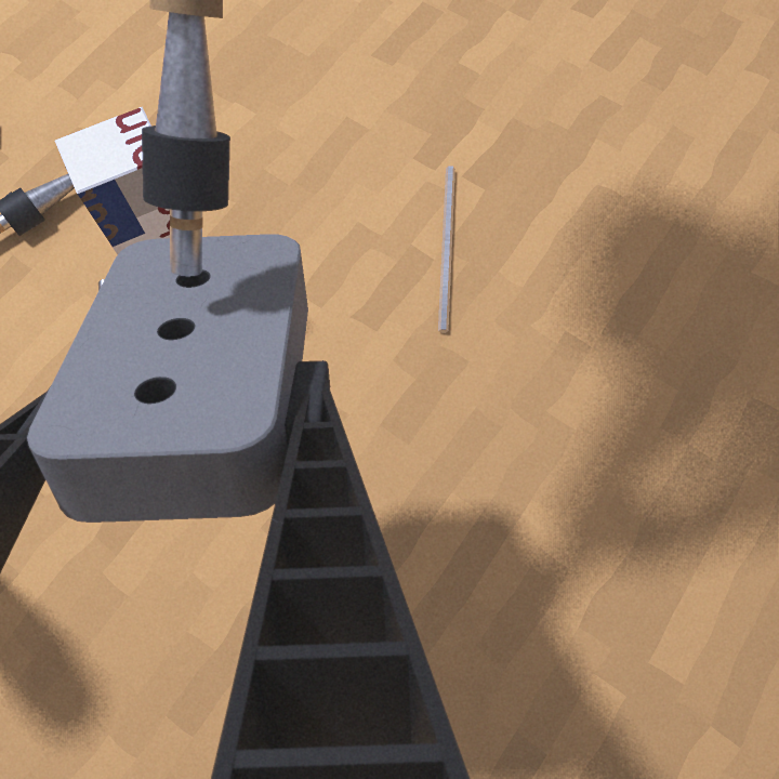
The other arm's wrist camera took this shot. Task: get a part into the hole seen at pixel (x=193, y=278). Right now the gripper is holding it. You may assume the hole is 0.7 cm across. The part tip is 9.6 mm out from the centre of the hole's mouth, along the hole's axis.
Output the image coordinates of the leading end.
(186, 271)
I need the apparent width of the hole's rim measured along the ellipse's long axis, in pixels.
32
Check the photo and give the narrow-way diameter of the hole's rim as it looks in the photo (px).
16
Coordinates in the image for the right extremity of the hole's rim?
(209, 275)
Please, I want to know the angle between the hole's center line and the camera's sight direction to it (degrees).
60
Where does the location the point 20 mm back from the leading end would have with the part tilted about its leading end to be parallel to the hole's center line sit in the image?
(162, 175)
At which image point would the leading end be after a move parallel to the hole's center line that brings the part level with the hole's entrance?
(196, 311)
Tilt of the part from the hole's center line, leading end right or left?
left
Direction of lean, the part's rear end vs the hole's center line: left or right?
right
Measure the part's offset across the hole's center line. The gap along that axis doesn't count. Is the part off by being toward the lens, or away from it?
Toward the lens, 13.3 mm.
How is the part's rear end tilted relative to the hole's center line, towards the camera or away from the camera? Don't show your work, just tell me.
away
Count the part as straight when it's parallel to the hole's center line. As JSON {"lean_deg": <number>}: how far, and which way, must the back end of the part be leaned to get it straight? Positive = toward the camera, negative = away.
{"lean_deg": 11}
